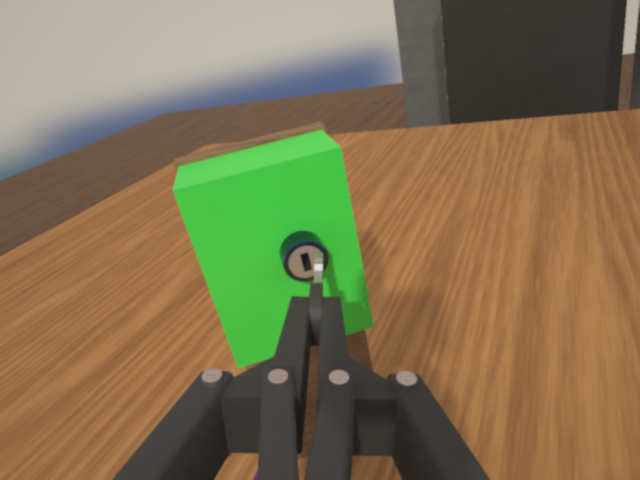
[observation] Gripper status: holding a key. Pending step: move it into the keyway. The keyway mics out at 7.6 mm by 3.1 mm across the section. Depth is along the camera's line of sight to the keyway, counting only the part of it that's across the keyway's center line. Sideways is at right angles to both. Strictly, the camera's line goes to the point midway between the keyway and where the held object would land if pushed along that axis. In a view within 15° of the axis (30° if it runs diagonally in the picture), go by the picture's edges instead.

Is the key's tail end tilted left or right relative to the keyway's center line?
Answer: left

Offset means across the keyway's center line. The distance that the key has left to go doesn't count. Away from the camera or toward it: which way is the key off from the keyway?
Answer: toward

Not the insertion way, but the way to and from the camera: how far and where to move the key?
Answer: 3.0 mm farther from the camera

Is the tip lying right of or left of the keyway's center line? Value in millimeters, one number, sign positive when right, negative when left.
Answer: 5.3

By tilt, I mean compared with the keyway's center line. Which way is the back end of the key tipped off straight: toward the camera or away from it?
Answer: The back end is tipped away from the camera.

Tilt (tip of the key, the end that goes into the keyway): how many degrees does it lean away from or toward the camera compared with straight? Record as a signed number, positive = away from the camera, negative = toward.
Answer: -7°

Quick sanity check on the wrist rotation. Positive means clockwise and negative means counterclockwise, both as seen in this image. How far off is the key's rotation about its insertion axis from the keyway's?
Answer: 10°

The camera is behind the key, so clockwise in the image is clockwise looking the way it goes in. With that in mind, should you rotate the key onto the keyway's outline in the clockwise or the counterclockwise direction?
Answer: Rotate it in the counterclockwise direction.

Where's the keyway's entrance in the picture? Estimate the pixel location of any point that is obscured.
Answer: [306, 262]

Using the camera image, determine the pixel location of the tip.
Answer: [319, 255]

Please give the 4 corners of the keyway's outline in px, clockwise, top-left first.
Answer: [299, 254], [308, 251], [312, 269], [304, 271]

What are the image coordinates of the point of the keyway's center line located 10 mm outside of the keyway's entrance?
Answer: [311, 274]

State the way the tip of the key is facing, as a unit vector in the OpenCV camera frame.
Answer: [0.03, -0.60, 0.80]

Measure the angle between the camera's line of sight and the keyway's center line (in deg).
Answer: 29

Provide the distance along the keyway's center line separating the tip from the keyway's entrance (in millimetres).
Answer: 5.0

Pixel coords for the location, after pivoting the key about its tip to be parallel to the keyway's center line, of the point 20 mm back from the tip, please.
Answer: [332, 282]

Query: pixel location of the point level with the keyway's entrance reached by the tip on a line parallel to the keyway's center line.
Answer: [316, 249]
